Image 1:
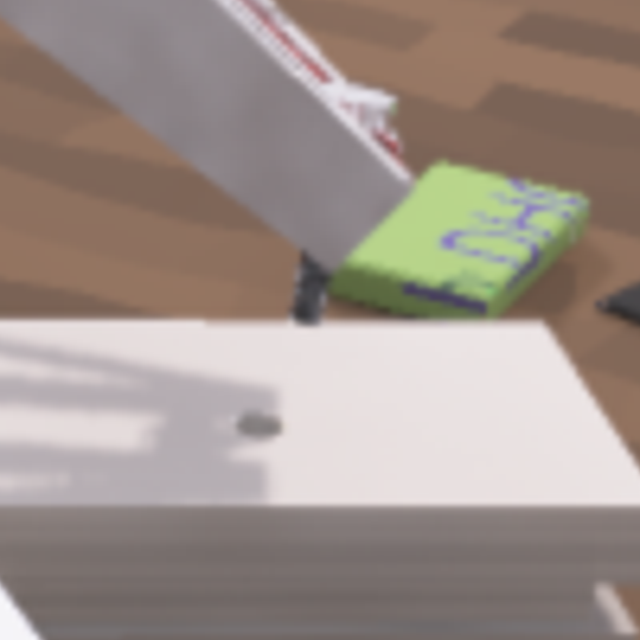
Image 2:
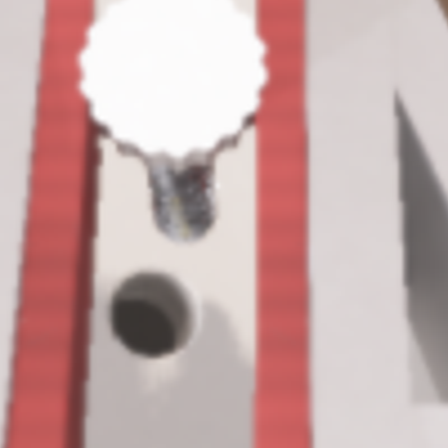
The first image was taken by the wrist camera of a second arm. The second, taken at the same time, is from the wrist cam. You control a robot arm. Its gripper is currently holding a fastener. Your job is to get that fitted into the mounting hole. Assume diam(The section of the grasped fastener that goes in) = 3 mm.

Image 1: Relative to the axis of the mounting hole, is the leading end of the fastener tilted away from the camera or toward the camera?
toward
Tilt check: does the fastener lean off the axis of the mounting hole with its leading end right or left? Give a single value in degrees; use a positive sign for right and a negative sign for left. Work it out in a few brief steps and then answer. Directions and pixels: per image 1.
Leading end at (304, 323)
10 mm back along its center line: (328, 206)
If it were straight, that would be at (318, 211)
The difference has a component of 9.1 px right
At about 12.38 px/mm, that's 9.1 / 12.38 = 0.7 mm
Its tail end leans asin(0.7 / 10) = 4° that way, so its leading end points left
Answer: -4
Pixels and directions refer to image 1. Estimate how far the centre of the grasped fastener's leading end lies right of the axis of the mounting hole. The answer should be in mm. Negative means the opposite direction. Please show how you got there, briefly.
Leading end at (304, 323), mounting hole at (258, 425)
Gap along the axis ≈ 9.7 mm
Pushed straight in, it lands at (291, 428)
Its miss has a component of 32.2 px right
Scale that way ≈ 12.02 px/mm
Offset = 32.2 / 12.02 = 2.7 mm
Answer: +2.7
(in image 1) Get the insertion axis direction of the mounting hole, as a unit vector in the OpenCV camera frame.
[-0.04, 0.88, 0.47]
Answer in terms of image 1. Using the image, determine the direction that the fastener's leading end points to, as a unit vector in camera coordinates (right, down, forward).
[-0.15, 0.93, 0.32]
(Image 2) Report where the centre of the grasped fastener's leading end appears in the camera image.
(184, 214)
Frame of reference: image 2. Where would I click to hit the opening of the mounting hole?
(154, 313)
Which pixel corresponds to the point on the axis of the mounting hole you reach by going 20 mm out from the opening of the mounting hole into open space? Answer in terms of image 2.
(220, 225)
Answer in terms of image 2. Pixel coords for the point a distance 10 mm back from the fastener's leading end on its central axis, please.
(178, 143)
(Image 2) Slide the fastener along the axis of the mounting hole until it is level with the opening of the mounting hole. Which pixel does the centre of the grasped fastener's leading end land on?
(154, 257)
